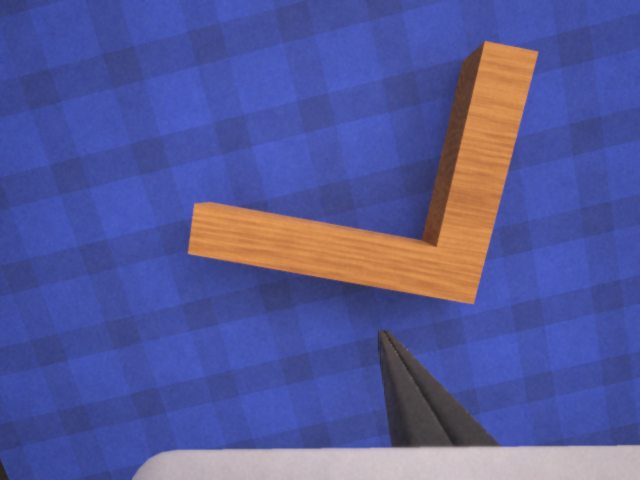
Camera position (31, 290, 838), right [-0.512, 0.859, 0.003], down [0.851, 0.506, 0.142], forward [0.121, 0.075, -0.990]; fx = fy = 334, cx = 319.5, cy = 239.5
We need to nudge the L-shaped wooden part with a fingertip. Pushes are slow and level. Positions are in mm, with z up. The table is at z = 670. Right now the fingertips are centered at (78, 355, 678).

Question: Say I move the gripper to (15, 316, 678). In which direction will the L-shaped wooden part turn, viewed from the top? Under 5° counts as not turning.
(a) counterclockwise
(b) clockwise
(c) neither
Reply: c

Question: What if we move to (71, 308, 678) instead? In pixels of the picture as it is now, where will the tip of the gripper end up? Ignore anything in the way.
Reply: (309, 279)

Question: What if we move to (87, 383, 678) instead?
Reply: (419, 378)

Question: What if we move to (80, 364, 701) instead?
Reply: (408, 375)

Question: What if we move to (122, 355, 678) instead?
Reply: (337, 407)
